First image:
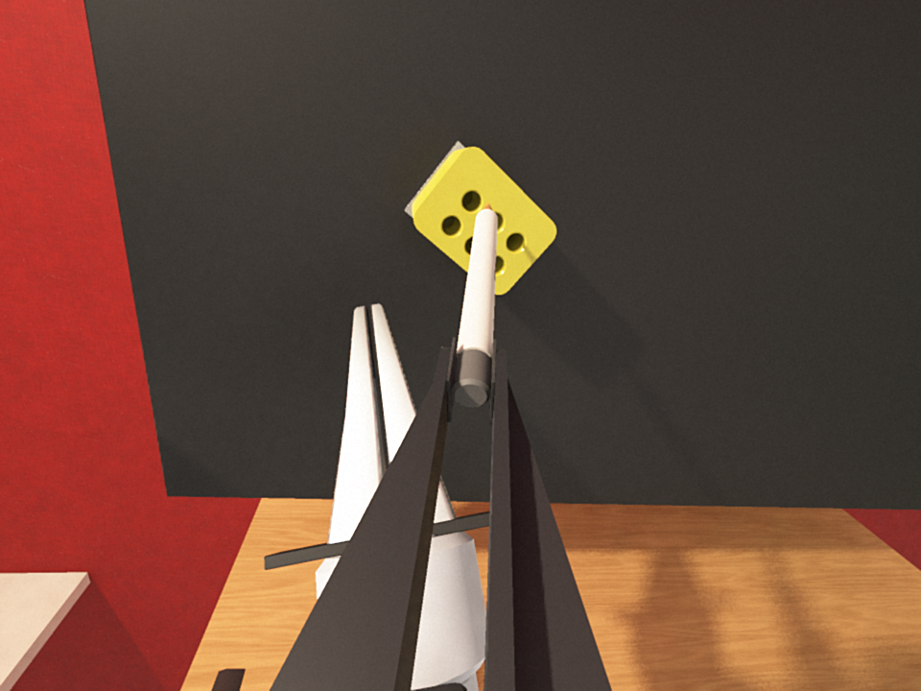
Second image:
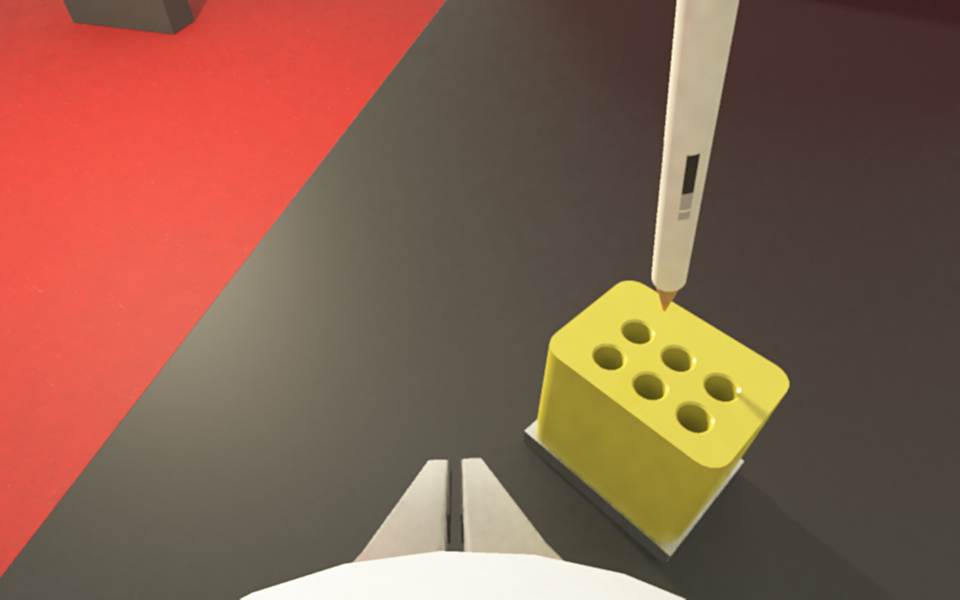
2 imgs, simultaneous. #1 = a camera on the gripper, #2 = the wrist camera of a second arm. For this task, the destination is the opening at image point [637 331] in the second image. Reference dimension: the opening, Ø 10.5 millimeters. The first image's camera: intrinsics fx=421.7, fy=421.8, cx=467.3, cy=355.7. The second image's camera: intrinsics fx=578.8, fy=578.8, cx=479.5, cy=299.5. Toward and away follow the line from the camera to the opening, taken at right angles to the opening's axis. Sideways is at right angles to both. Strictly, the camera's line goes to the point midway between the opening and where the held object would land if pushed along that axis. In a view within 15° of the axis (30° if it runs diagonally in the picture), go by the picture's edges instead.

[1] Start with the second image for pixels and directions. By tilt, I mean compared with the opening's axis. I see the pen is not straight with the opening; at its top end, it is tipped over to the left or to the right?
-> It is tipped to the left.
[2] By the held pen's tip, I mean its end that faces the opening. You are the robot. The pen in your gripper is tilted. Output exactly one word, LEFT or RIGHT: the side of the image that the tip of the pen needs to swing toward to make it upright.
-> LEFT
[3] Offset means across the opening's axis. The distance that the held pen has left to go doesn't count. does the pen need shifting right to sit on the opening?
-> no
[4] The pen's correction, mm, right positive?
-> -6 mm
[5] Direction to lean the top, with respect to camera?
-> Away from the camera.
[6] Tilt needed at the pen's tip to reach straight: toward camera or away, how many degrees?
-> Toward, 17.9°
